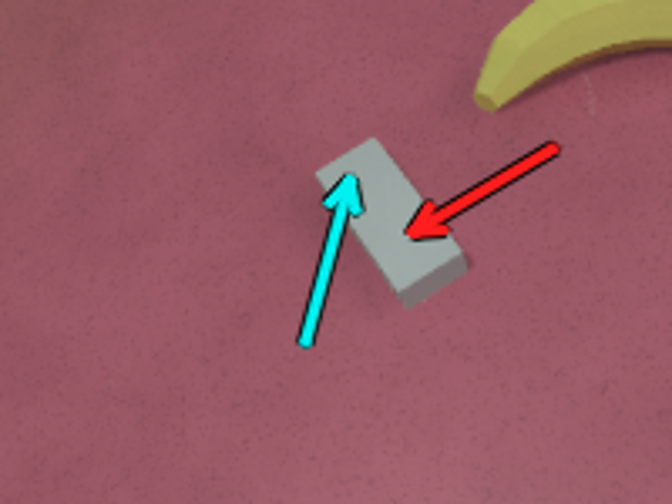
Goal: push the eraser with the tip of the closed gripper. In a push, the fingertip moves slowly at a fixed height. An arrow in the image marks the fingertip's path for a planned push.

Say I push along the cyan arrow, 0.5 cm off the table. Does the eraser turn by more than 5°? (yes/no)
yes

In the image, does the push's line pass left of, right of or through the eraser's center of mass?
Left of it

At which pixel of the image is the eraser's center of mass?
(389, 220)

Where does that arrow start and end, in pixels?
From (305, 342) to (349, 181)
